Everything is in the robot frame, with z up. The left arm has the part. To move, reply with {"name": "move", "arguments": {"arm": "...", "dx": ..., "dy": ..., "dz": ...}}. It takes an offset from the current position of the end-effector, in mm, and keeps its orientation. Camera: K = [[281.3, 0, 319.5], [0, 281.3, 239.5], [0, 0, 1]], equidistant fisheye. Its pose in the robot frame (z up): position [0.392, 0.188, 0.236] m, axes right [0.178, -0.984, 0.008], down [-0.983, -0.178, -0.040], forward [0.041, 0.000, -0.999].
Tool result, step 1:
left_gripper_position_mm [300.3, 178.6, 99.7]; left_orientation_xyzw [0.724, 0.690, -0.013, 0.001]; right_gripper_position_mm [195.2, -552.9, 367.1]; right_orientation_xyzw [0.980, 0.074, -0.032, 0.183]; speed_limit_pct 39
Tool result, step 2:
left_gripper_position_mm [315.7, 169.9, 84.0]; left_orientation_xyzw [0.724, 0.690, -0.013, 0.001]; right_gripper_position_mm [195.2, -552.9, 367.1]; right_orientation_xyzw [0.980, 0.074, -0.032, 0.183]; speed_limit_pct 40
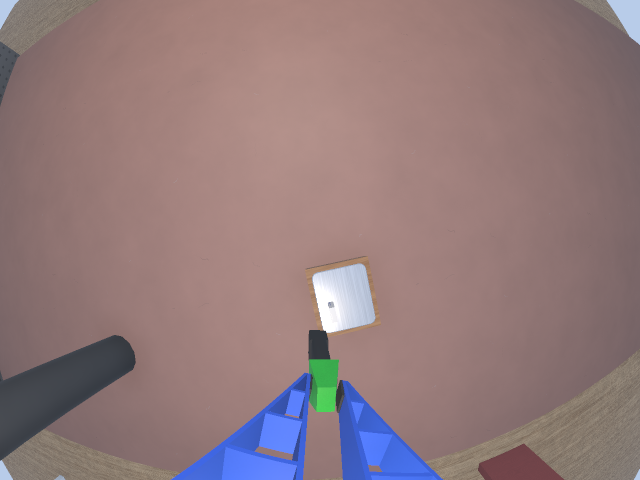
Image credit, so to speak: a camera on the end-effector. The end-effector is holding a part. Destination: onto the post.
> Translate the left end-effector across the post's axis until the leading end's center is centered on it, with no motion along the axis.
{"name": "move", "arguments": {"arm": "left", "dx": 23.6, "dy": -9.3, "dz": 0.0}}
